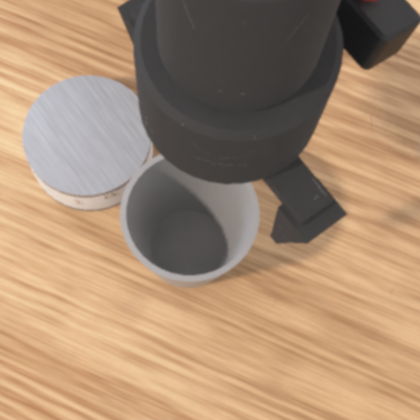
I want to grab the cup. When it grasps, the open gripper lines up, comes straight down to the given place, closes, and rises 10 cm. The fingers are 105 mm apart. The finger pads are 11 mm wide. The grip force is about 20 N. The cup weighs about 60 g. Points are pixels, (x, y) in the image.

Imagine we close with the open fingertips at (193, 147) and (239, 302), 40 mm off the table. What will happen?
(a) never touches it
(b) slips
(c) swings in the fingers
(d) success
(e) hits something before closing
d
